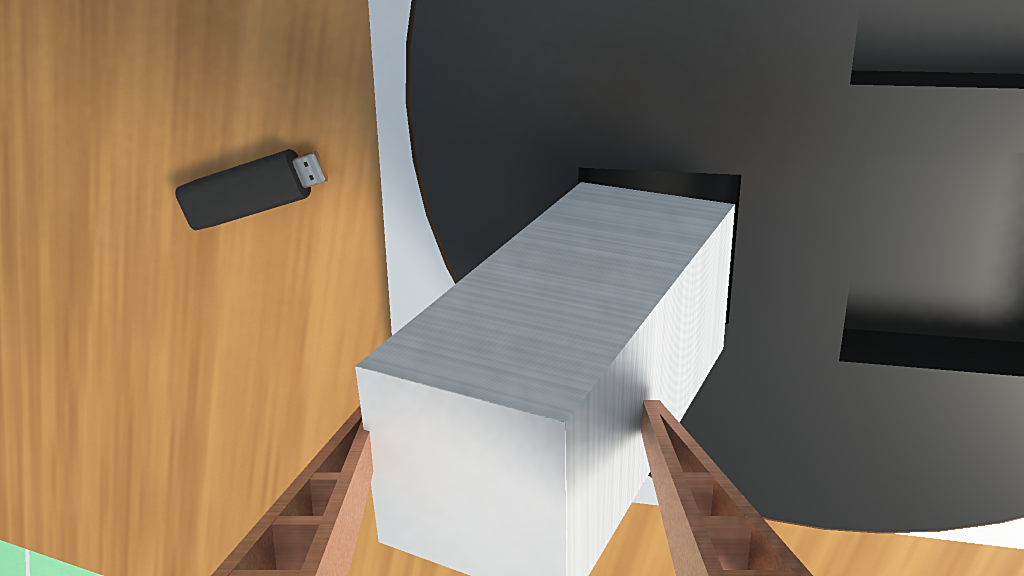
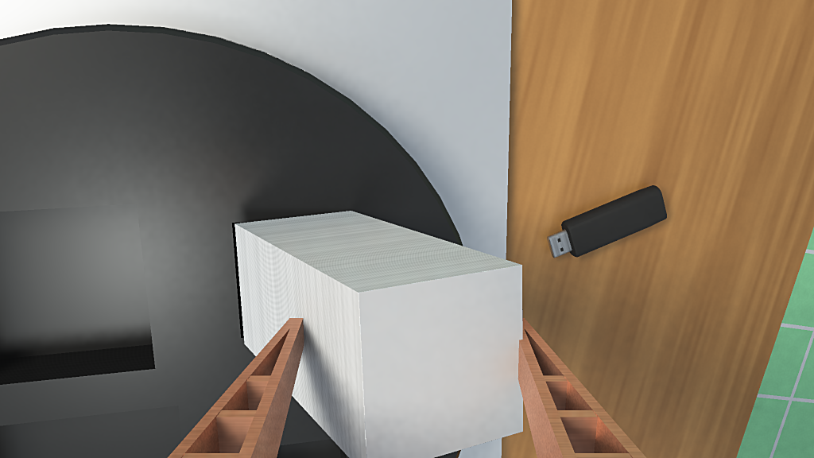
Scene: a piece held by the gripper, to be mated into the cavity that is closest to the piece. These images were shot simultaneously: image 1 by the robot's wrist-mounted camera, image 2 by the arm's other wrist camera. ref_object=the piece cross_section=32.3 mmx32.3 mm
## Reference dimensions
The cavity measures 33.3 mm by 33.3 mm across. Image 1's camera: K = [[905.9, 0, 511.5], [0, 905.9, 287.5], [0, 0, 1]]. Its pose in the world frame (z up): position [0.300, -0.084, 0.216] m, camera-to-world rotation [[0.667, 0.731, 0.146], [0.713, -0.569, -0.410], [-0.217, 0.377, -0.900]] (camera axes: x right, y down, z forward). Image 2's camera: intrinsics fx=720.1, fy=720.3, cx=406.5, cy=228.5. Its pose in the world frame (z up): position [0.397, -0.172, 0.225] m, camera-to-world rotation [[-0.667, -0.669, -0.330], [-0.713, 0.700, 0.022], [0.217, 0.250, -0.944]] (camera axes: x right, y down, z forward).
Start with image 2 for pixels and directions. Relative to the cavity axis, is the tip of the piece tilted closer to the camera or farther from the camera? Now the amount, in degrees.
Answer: Farther, 2 degrees
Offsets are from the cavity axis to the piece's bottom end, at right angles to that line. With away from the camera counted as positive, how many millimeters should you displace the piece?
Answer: 2 mm
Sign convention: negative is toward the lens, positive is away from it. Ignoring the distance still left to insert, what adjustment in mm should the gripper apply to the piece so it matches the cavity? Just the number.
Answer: 2
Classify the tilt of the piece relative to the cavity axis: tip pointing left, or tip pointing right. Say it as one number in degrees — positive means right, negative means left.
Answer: -16
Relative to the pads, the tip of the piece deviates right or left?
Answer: Left
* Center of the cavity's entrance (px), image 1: [654, 247]
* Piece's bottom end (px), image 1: [652, 265]
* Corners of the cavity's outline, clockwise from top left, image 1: [578, 167], [741, 174], [728, 324], [576, 312]
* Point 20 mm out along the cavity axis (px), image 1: [646, 281]
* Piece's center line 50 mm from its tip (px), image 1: [549, 385]
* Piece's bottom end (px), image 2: [298, 275]
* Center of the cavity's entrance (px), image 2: [297, 276]
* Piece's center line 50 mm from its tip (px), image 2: [377, 324]
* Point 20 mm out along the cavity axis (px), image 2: [303, 301]
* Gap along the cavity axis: 6 mm
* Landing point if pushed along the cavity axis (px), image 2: [297, 269]
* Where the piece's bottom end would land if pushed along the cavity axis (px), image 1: [654, 256]
